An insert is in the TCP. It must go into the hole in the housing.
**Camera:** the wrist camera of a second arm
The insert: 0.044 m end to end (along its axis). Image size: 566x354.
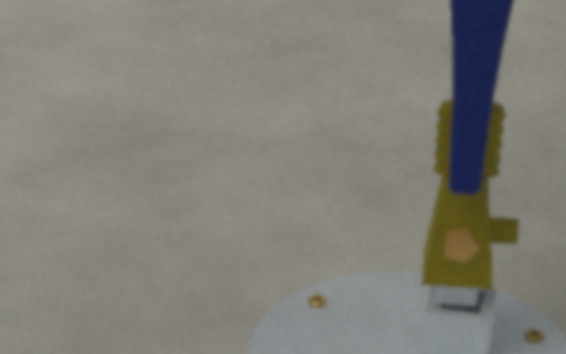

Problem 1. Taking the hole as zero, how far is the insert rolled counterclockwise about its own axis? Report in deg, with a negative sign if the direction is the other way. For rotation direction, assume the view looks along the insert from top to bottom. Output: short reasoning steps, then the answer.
Across its bottom, its midline runs from (435, 292) to (475, 294)
Matched to the hole, that would run from (435, 290) to (474, 296)
So it's rolled about 9° counterclockwise
=> +9

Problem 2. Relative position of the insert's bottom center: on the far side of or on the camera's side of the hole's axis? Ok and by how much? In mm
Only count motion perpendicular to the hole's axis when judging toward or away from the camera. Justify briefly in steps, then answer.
Bottom at (455, 293), hole at (461, 300)
Gap along the axis ≈ 1.9 mm
Pushed straight in, it lands at (454, 301)
Its miss has a component of 1.6 px towards the camera
Scale that way ≈ 2.38 px/mm
Offset = 1.6 / 2.38 = 0.7 mm
=> 0.7 mm to the camera's side

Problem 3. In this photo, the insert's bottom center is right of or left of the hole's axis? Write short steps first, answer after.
Bottom at (455, 293), hole at (461, 300)
Gap along the axis ≈ 1.9 mm
Pushed straight in, it lands at (454, 301)
Its miss has a component of 6.5 px left
Scale that way ≈ 4.58 px/mm
Offset = 6.5 / 4.58 = 1.4 mm
=> Left
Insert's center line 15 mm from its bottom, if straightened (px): (461, 233)
